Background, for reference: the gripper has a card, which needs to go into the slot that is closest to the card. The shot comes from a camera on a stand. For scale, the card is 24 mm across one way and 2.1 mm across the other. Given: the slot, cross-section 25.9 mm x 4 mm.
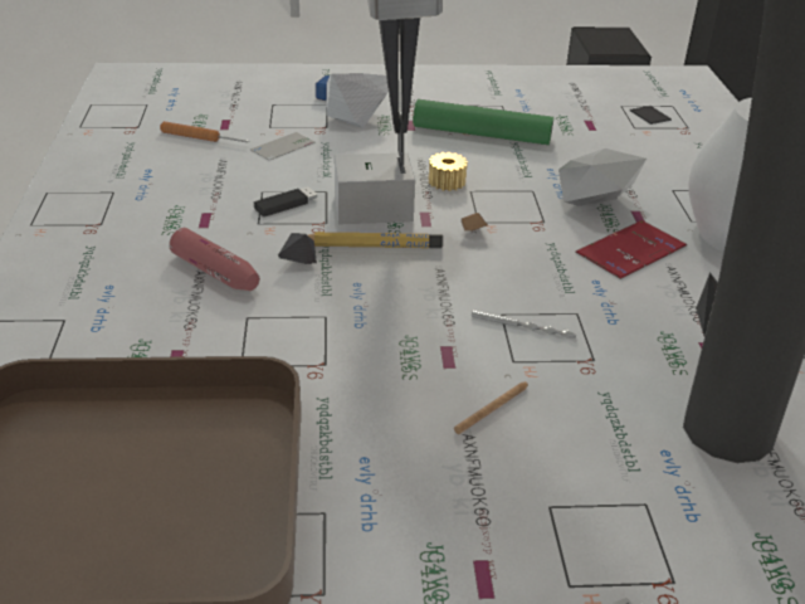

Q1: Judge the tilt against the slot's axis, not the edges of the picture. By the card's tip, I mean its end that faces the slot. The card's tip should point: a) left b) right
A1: a
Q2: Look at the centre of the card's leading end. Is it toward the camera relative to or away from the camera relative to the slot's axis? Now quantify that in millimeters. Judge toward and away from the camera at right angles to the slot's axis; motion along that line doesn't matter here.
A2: away, 2.4 mm
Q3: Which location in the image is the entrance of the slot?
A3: [401, 165]
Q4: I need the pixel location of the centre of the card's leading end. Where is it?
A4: [401, 158]
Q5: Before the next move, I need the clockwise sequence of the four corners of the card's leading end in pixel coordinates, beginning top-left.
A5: [397, 152], [400, 152], [404, 165], [401, 165]
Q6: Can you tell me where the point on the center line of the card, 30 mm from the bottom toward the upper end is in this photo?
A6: [400, 120]
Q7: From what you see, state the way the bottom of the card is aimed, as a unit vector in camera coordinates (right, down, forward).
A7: [0.01, 0.85, 0.53]
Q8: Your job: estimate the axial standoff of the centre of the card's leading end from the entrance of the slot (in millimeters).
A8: 4.2 mm
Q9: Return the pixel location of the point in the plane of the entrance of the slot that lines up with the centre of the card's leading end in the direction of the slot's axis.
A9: [400, 163]
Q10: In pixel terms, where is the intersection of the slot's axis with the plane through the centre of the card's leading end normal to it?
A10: [401, 160]
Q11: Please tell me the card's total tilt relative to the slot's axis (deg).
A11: 4 degrees
